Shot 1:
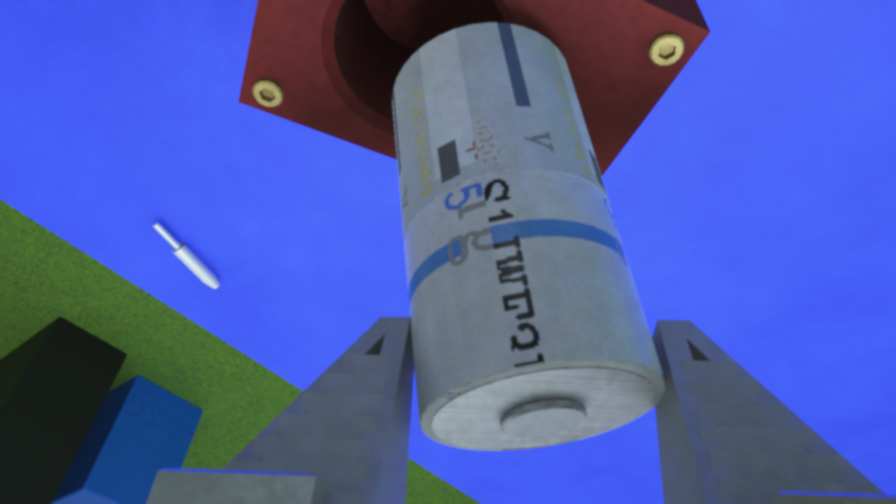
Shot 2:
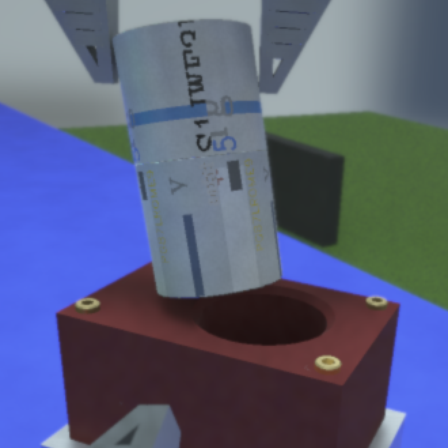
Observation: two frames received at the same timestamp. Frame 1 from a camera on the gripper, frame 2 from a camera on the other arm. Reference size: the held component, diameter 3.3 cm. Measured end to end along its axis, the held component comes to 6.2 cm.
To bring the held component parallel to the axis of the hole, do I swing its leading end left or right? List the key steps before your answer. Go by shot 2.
Leading end at (221, 283)
50 mm back along its center line: (190, 82)
If it were straight, that would be at (222, 81)
The difference has a component of 34.8 px left
At about 4.28 px/mm, that's 34.8 / 4.28 = 8.1 mm
Its back end leans asin(8.1 / 50) = 9° that way, so its leading end points right
=> Left

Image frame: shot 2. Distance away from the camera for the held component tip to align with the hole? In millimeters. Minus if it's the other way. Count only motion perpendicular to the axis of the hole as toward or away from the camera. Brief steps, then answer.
Shot 2: leading end at (221, 283), hole at (264, 312)
Shot 1: leading end at (481, 96), hole at (420, 58)
Let g be the gap along the axis, d the offset away from shot 2's camera, and s the offset to the right in shot 2
s ≈ -11.4 mm
In shot 2 it looks 7.1 mm out along the axis: 0.91 g + 0.42 d + 0.01 s = 7.1
In shot 1 it looks 4.2 mm out along the axis: 0.49 g + 0.84 d + 0.24 s = 4.2
Solving: g = 5.6 mm, d = 5.0 mm
=> -5.0

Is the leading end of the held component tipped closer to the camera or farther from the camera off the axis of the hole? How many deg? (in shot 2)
Closer, 12 degrees

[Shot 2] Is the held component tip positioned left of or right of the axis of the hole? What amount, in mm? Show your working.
Leading end at (221, 283), hole at (264, 312)
Gap along the axis ≈ 5.6 mm
Pushed straight in, it lands at (220, 303)
Its miss has a component of 43.4 px left
Scale that way ≈ 3.8 px/mm
Offset = 43.4 / 3.8 = 11.4 mm
=> Left, 11.4 mm

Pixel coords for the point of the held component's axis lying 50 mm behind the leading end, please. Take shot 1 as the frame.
(527, 339)

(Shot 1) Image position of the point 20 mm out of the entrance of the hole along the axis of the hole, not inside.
(408, 117)

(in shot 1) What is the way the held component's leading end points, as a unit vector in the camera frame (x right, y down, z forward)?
[-0.11, -0.83, 0.55]

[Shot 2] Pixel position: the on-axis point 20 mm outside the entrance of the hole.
(266, 239)

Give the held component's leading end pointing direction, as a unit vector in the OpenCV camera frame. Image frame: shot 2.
[0.11, 0.96, 0.27]

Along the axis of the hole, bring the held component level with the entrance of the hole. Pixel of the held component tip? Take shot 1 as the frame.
(482, 81)
